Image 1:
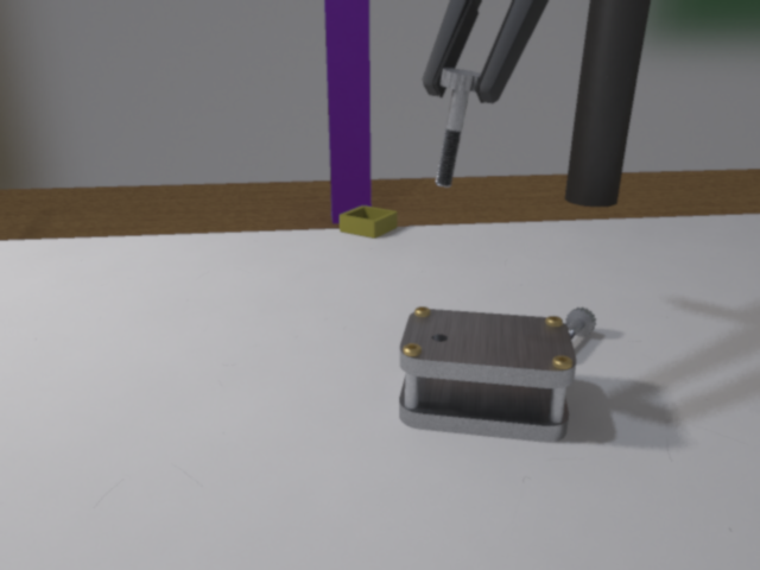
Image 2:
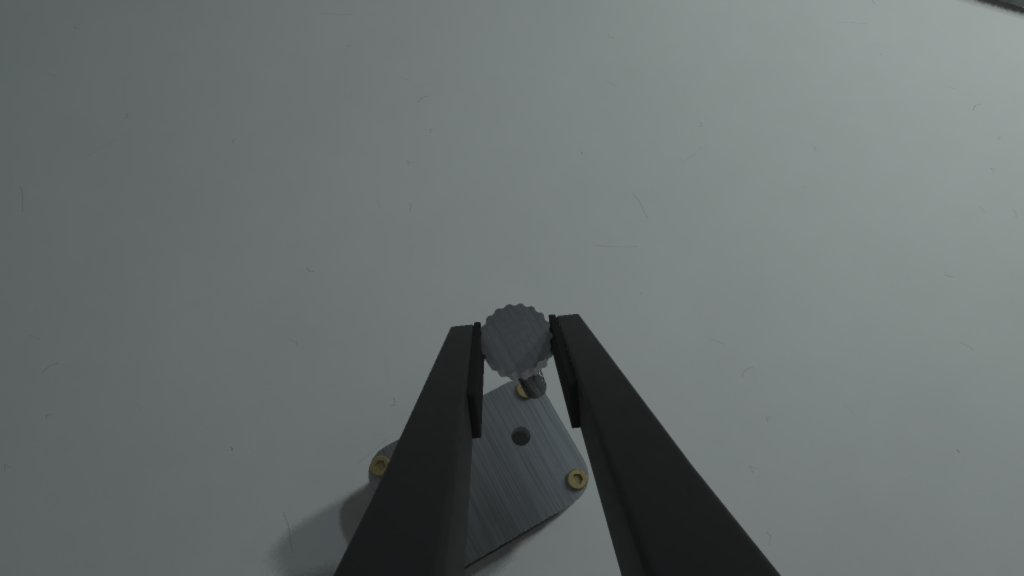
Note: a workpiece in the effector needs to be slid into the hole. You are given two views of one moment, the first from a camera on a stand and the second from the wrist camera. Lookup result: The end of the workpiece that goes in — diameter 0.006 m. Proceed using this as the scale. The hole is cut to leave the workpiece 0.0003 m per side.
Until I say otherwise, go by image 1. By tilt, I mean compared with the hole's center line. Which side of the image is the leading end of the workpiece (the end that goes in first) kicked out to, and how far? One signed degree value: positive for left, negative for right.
8°

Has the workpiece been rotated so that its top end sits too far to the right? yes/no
yes

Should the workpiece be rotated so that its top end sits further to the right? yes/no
no

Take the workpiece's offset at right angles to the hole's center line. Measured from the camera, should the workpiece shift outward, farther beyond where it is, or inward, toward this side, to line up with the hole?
Inward

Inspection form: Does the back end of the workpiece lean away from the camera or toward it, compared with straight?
The back end leans 4° toward the camera.

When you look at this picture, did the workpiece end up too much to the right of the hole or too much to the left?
left
